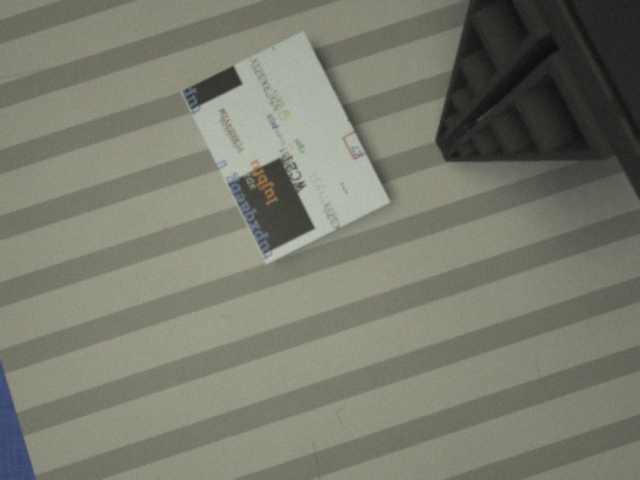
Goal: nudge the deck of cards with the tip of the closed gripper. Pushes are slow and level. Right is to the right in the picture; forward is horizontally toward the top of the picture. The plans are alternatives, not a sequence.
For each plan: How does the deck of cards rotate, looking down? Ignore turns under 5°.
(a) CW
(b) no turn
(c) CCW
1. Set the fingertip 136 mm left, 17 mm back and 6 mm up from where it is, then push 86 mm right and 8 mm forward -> c
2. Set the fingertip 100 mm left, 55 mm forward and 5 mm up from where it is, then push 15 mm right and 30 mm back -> b
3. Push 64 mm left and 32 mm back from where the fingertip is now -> a
